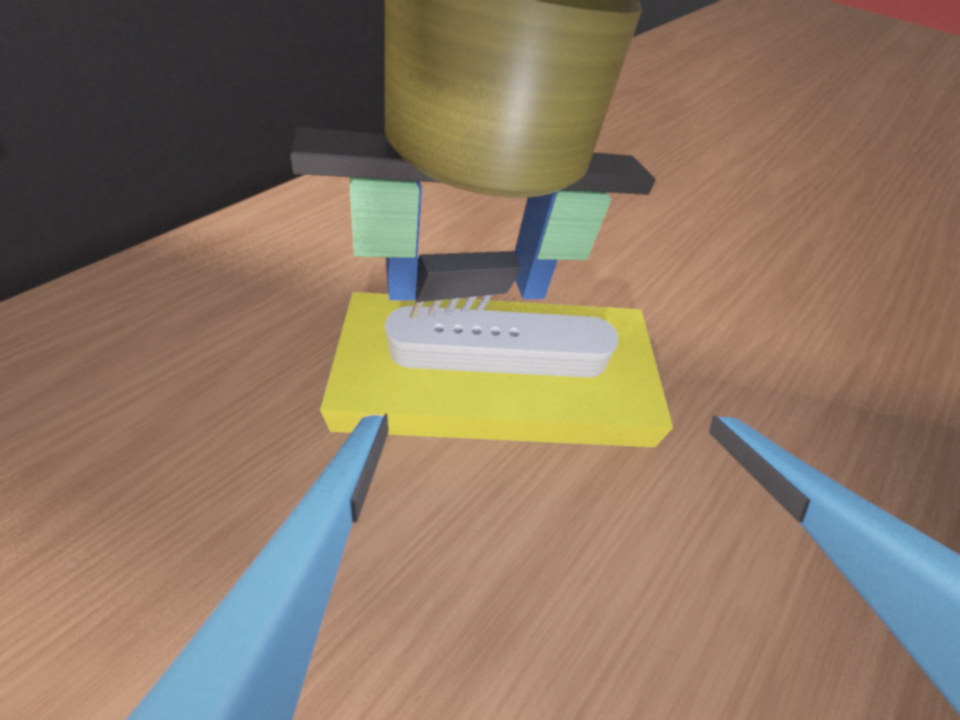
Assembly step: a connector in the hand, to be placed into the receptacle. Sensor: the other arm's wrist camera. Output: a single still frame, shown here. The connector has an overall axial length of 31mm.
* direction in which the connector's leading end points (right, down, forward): [-0.37, 0.53, 0.76]
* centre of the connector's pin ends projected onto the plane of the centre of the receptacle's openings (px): (448,320)
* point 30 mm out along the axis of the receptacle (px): (481,278)
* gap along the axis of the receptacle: 5.0 mm
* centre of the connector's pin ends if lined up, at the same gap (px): (477,322)
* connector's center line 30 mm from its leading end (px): (473,262)
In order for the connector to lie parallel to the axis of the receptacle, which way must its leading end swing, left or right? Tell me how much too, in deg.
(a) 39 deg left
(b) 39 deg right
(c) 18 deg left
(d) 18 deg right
d
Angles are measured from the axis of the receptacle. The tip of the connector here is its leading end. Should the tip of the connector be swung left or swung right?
It should be swung right.
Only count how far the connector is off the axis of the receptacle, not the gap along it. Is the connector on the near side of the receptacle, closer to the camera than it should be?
No
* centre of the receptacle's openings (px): (476,330)
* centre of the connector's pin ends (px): (448,312)
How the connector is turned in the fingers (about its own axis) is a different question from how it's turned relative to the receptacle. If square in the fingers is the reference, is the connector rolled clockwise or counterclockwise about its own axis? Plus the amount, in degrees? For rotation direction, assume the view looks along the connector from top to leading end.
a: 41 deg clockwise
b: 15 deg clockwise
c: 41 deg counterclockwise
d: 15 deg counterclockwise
d
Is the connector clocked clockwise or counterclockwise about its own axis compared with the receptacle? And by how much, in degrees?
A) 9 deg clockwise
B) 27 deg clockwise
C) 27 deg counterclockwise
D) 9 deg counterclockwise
C
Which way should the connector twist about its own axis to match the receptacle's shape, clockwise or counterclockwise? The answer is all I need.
clockwise
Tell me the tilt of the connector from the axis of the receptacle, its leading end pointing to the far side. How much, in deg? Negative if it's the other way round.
1
